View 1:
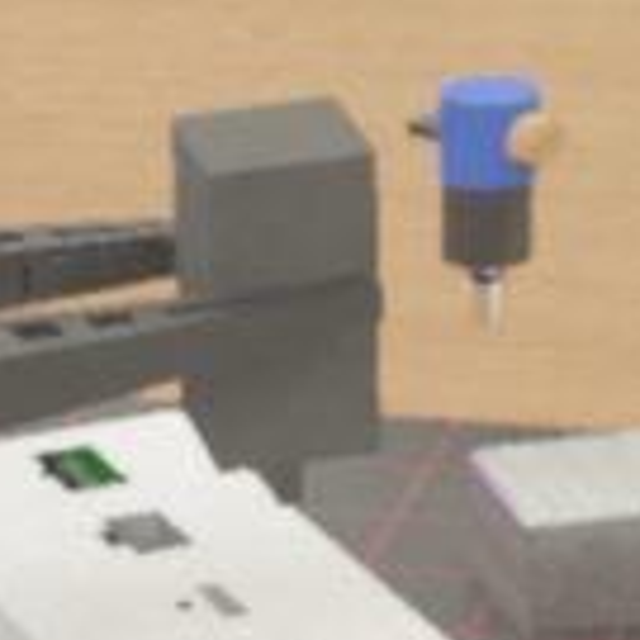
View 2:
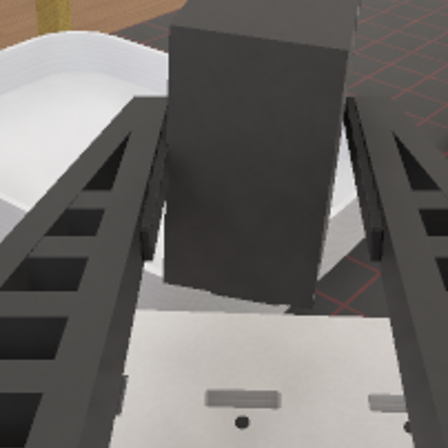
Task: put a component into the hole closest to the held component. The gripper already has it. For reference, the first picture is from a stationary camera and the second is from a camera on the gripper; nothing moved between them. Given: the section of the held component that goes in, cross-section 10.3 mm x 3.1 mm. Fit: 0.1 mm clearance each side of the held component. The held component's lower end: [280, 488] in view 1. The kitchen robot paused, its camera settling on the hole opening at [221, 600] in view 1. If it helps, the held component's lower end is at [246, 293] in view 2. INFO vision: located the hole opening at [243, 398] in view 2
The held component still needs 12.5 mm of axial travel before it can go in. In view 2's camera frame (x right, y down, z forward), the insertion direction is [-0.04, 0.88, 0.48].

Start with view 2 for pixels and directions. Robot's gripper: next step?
Swing the component's upper end 2.1° left, pivoting on its lower end. Roll it 9.9° counterclockwise, as seen from its upper end. Move the component 7.5 mm closer to the camera. Then guide it straight in.
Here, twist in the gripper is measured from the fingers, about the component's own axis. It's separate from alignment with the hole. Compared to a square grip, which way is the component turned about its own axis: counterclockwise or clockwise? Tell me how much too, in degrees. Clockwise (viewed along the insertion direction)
clockwise, 10.1°
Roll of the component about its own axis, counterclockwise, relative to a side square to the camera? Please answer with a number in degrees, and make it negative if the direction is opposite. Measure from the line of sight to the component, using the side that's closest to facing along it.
-7.6
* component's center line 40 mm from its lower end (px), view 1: [272, 158]
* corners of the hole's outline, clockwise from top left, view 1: [190, 586], [217, 581], [252, 614], [224, 619]
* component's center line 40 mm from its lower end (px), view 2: [270, 29]
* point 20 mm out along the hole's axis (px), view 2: [247, 284]
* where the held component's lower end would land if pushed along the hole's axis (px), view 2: [244, 360]
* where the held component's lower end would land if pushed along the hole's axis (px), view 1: [281, 588]
